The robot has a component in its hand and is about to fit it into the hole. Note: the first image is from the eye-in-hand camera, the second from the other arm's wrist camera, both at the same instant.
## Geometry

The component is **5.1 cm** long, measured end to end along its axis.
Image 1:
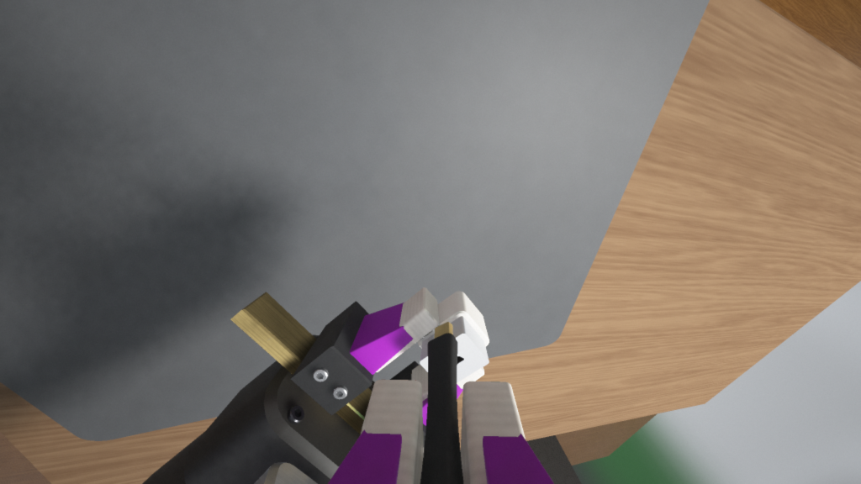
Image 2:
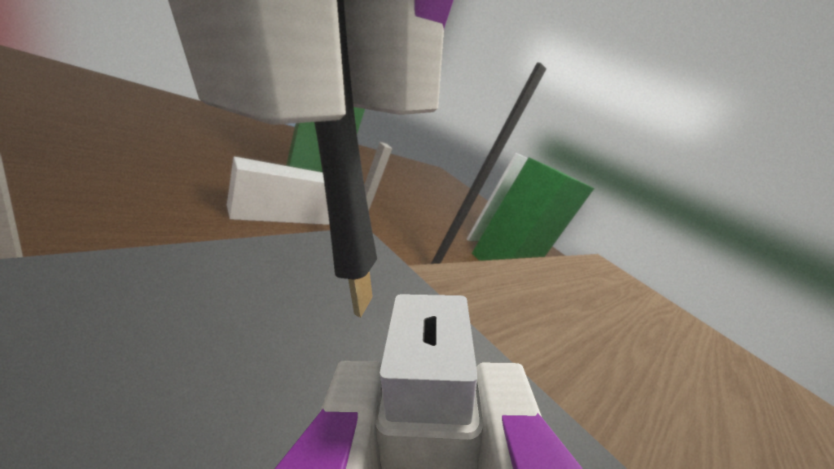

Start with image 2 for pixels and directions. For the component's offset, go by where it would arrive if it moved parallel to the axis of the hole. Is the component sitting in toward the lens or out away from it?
out
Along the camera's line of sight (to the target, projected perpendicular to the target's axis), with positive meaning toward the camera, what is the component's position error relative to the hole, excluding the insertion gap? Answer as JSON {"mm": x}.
{"mm": -7}
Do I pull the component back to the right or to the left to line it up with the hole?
right
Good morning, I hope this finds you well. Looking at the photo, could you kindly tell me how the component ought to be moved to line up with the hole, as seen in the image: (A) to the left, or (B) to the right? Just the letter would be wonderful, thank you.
B
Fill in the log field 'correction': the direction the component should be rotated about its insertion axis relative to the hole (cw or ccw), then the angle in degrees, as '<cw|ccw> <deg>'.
ccw 8.8
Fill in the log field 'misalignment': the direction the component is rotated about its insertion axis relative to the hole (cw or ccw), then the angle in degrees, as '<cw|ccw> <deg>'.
cw 8.8
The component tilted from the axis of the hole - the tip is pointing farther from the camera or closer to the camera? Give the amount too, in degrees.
Closer, 0.4°
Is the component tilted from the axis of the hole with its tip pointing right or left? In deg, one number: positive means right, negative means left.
+0.6
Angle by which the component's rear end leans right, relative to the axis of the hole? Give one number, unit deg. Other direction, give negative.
-0.6
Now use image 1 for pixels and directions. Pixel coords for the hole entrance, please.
(454, 362)
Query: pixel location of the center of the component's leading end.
(442, 326)
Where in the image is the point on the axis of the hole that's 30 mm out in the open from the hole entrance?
(460, 472)
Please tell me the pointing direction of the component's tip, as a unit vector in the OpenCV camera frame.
[0.03, -0.26, 0.97]
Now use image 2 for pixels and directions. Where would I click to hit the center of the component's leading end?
(363, 306)
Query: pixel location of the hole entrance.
(429, 329)
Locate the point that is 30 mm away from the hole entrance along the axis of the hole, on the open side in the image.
(429, 112)
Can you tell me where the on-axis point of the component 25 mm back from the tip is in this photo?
(340, 153)
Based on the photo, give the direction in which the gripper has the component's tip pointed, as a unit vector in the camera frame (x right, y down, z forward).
[0.02, 0.90, 0.44]
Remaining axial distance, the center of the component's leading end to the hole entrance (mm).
0 mm
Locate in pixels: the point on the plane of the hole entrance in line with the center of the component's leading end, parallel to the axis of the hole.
(363, 307)
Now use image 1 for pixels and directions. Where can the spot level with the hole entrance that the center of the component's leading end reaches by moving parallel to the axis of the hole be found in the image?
(442, 326)
